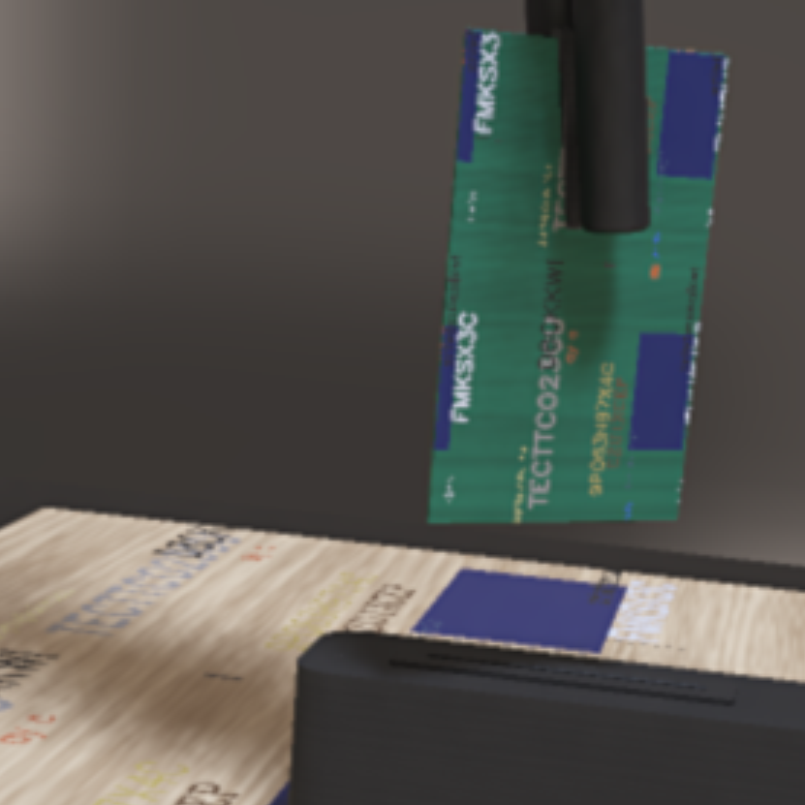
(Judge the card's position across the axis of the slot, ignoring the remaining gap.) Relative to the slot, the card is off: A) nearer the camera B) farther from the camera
A
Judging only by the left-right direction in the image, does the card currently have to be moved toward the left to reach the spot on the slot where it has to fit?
No
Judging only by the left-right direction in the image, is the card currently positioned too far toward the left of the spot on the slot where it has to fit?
Yes
